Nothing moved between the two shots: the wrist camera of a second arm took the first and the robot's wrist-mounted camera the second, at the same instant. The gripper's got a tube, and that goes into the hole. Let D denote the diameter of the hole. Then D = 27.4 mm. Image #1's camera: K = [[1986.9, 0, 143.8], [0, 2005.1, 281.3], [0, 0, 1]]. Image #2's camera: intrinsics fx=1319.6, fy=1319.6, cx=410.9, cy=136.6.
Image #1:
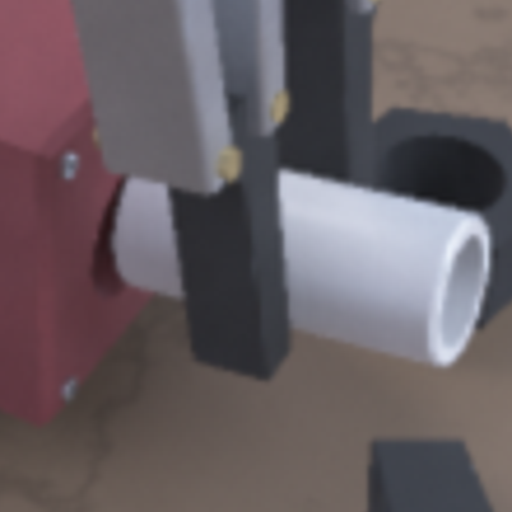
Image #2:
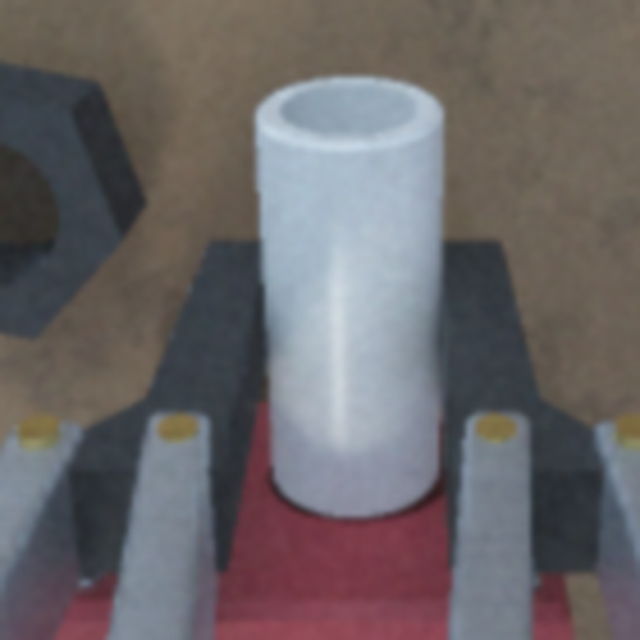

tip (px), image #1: (150, 215)
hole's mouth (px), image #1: (131, 223)
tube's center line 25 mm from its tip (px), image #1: (284, 248)
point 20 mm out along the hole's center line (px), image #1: (236, 263)
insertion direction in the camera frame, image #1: [-0.88, -0.34, 0.34]
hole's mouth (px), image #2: (359, 473)
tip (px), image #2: (356, 462)
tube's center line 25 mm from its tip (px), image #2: (353, 314)
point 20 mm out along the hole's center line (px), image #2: (359, 349)
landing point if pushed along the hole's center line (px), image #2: (356, 483)
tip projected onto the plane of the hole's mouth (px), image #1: (133, 208)
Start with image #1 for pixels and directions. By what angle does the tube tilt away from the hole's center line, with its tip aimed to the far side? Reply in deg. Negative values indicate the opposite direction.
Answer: 6
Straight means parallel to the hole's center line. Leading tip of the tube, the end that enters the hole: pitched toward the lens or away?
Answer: Away
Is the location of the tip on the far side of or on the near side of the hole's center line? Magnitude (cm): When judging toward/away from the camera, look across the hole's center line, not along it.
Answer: 0.18 cm to the near side
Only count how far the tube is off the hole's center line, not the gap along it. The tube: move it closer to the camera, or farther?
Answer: Farther
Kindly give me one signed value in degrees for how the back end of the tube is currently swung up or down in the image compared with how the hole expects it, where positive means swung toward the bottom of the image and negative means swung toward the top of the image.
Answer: -6°
